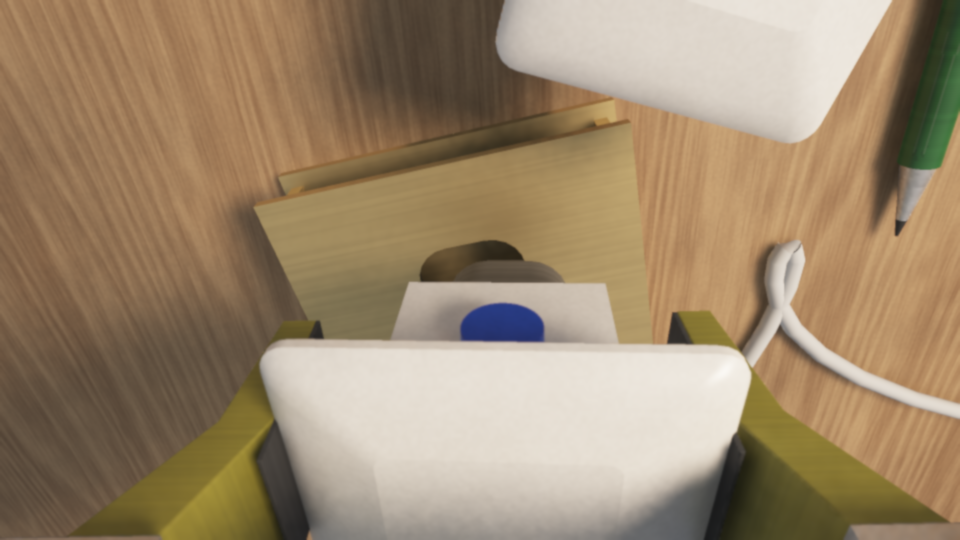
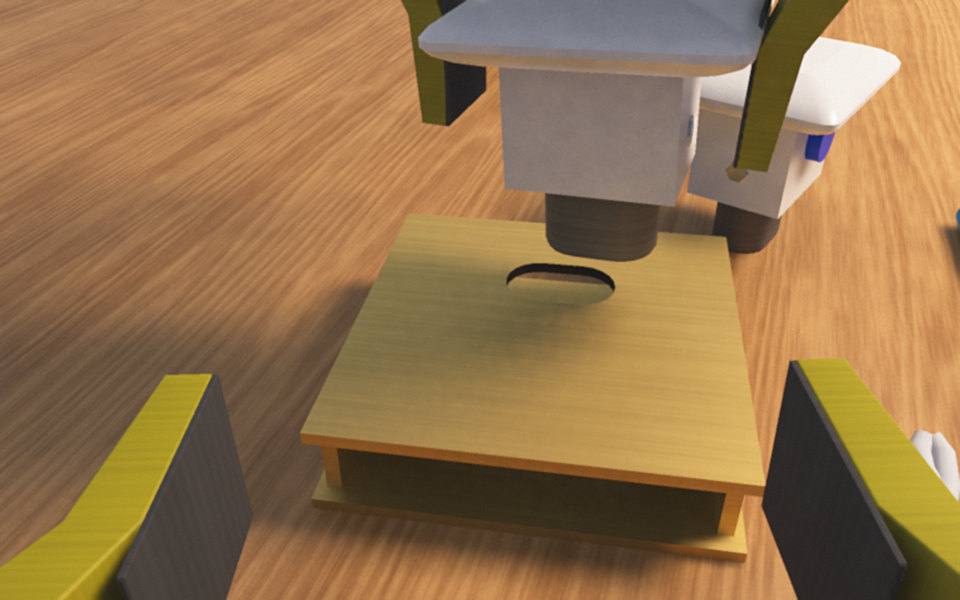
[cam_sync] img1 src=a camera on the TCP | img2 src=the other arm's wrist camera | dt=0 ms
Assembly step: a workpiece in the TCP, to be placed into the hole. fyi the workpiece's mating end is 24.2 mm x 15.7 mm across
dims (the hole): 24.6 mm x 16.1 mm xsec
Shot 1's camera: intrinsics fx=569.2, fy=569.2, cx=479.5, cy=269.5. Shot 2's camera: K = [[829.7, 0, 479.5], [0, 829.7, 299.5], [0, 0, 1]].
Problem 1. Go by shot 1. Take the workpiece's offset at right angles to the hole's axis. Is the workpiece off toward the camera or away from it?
toward
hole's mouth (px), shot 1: (472, 274)
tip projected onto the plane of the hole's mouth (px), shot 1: (507, 264)
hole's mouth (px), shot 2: (560, 282)
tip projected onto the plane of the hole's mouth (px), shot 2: (597, 284)
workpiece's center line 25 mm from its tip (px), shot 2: (602, 133)
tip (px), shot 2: (600, 242)
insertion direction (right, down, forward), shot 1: [0.01, -0.52, 0.85]
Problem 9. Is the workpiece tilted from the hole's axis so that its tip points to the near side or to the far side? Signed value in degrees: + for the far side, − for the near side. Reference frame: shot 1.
0
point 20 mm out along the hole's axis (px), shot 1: (471, 327)
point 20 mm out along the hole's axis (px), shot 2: (565, 204)
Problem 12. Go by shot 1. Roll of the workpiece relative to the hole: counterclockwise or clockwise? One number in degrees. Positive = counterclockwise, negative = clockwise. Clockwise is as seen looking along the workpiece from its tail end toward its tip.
-11
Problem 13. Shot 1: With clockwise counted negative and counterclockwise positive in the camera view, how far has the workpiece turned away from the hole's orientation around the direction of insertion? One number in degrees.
-11°
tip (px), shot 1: (508, 291)
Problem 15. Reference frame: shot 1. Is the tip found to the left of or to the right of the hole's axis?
right
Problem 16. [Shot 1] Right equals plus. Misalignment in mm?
7.8 mm
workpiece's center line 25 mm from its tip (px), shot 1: (505, 371)
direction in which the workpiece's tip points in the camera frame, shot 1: [0.07, -0.52, 0.85]
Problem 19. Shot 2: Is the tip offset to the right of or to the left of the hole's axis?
right
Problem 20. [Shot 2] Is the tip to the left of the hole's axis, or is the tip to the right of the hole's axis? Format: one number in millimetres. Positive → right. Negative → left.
8.2
